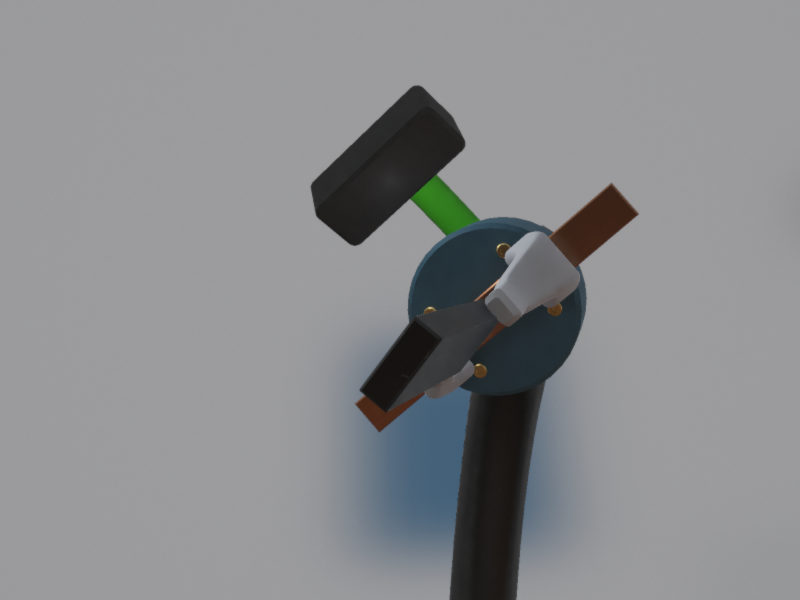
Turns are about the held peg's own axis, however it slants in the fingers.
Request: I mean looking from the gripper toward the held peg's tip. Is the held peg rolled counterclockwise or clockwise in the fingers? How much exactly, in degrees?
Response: clockwise, 12 degrees
